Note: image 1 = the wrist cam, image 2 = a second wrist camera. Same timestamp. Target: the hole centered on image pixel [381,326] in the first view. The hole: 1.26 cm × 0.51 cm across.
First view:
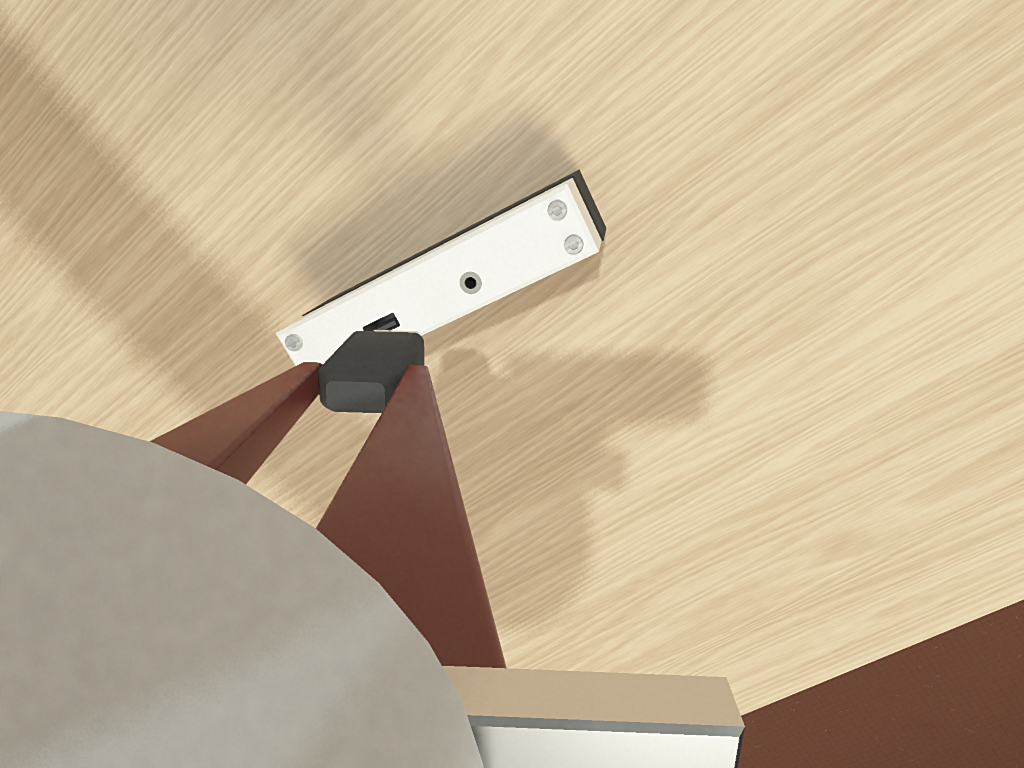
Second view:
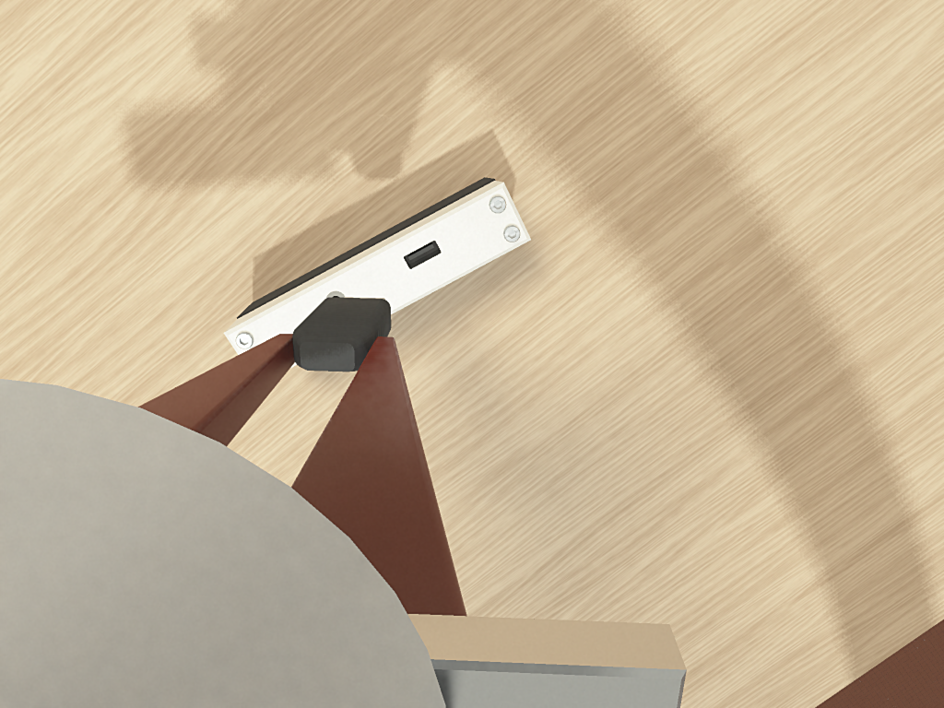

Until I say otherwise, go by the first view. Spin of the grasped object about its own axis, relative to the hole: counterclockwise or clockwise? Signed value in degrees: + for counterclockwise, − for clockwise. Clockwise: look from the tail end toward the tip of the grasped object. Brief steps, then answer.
Across its tip, its midline runs from (373, 337) to (418, 339)
Matched to the hole, that would run from (377, 348) to (415, 328)
So it's rolled about 29° clockwise
=> -29
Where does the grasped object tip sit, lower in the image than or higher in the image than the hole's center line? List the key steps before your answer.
Tip at (396, 338), hole at (381, 326)
Gap along the axis ≈ 38.4 mm
Pushed straight in, it lands at (434, 302)
Its miss has a component of 26.6 px toward the top of the picture
Scale that way ≈ 2.99 px/mm
Offset = 26.6 / 2.99 = 8.9 mm
=> higher
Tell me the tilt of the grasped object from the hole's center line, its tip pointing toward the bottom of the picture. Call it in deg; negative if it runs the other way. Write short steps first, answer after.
Tip at (396, 338)
30 mm back along its center line: (372, 373)
If it were straight, that would be at (354, 377)
The difference has a component of 5.0 px toward the top of the picture
At about 4.15 px/mm, that's 5.0 / 4.15 = 1.2 mm
Its tail end leans asin(1.2 / 30) = 2° that way, so its tip points toward the bottom of the picture
=> 2
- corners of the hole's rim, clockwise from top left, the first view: (361, 327), (393, 311), (401, 325), (369, 340)
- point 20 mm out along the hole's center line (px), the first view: (358, 345)
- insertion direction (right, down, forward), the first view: [0.17, -0.35, 0.92]
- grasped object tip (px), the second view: (365, 304)
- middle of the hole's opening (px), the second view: (422, 254)
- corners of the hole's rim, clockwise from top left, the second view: (402, 256), (435, 239), (442, 252), (409, 269)
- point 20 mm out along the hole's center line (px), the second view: (425, 263)
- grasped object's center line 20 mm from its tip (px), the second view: (351, 324)
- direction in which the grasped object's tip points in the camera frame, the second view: [0.03, -0.31, 0.95]
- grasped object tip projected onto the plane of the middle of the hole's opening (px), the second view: (369, 281)
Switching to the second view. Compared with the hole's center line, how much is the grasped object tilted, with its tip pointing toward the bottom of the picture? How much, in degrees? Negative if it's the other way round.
-2
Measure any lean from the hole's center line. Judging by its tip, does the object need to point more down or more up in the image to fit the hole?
down
